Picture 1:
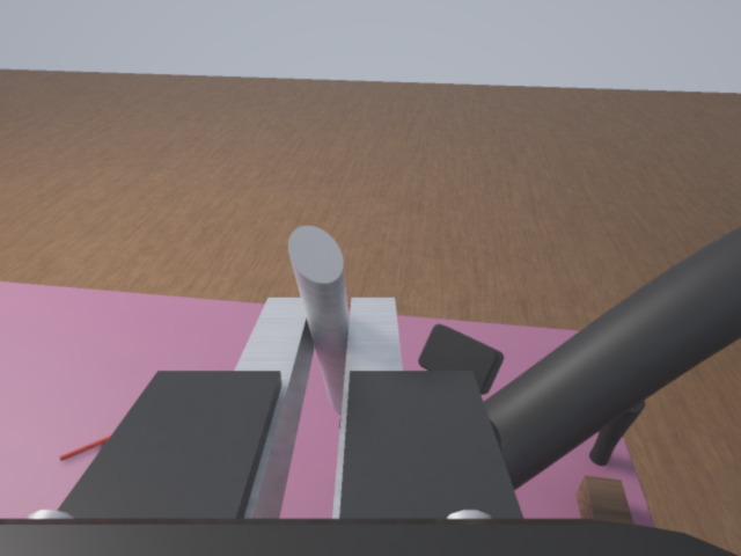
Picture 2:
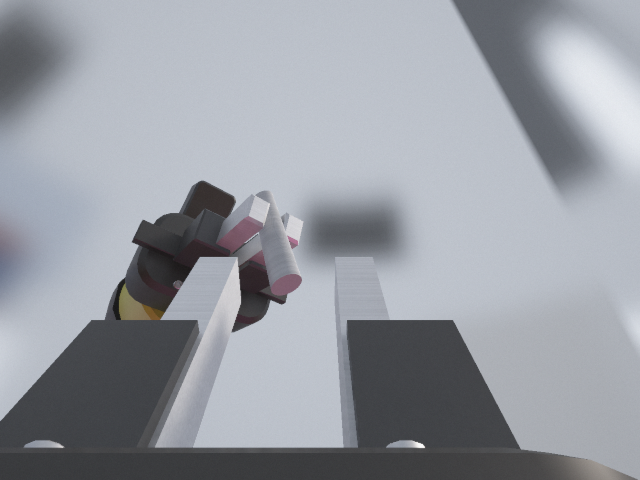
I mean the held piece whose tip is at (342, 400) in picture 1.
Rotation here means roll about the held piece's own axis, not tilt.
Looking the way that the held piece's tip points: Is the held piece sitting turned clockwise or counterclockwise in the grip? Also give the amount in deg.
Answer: 31° counterclockwise
